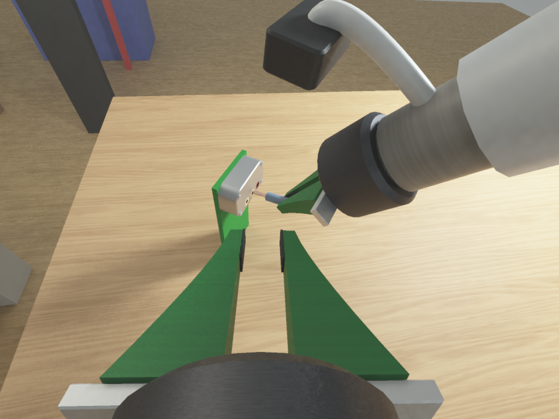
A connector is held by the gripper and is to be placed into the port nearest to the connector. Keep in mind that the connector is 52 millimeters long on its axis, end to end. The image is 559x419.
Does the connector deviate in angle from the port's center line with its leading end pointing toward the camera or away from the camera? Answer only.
away
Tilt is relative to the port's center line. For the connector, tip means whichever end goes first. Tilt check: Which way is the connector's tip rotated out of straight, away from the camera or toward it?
The tip is rotated 12° away from the camera.
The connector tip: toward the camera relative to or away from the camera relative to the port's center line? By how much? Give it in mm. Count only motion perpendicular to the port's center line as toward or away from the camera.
Can't tell exactly from this view: probably between 8.0 mm toward and 8.0 mm away. I'd look again from closer, or from another side.
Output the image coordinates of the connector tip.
[253, 191]
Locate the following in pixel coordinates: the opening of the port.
[252, 193]
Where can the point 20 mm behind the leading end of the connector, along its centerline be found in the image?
[269, 196]
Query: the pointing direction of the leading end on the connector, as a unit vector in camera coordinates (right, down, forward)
[-0.88, -0.29, 0.38]
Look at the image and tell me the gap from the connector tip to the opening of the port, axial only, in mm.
0.4
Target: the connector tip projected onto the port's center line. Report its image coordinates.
[252, 193]
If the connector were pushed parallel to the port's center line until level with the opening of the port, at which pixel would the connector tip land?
[253, 191]
